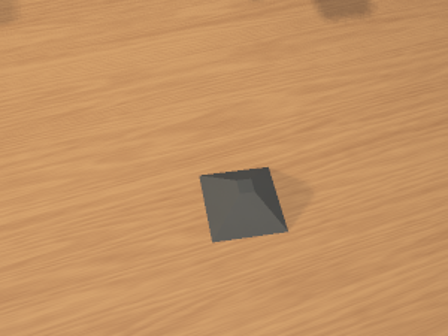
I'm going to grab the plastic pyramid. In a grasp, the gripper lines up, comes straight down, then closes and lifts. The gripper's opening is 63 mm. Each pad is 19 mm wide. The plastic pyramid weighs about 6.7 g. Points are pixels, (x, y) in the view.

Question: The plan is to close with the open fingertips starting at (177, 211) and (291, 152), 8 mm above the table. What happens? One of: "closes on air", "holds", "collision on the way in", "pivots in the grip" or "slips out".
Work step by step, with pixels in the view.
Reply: Way in: clear.
The fingers overlap it by 7 mm from their tips.
They meet a corner or a slope.
That's too steep for friction to hold.
Answer: slips out
